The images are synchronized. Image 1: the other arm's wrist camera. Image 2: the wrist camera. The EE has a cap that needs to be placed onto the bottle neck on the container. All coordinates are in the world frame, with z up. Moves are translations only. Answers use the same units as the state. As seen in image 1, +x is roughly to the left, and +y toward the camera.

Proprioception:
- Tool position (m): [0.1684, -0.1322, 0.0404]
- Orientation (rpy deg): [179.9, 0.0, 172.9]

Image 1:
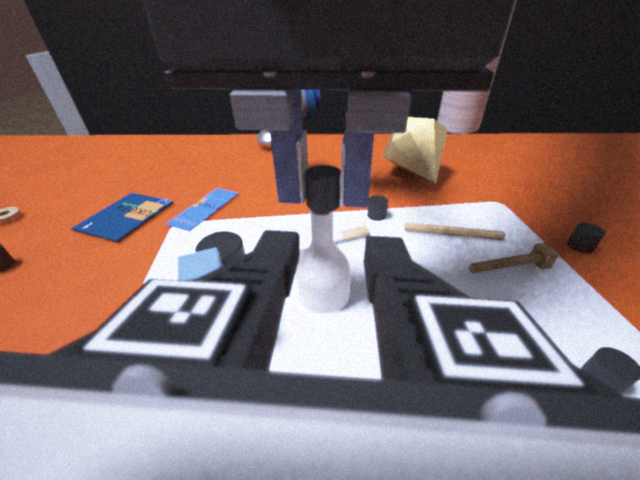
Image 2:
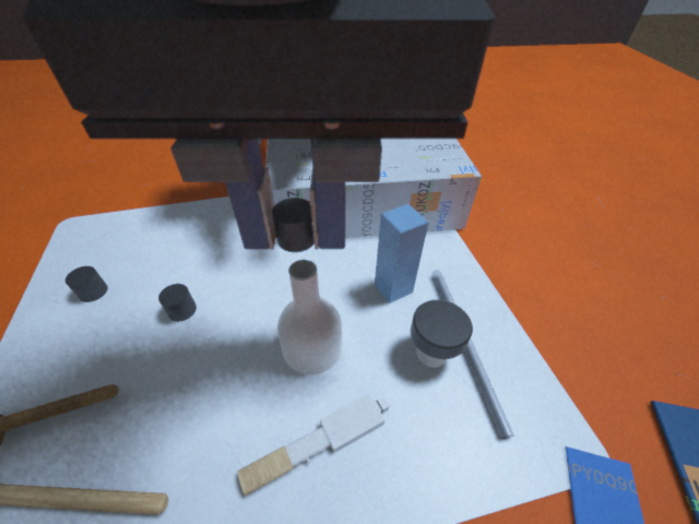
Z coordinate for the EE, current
0.0404 m

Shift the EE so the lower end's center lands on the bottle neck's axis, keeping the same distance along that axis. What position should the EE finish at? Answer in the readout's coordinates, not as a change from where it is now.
[0.1697, -0.1417, 0.0404]
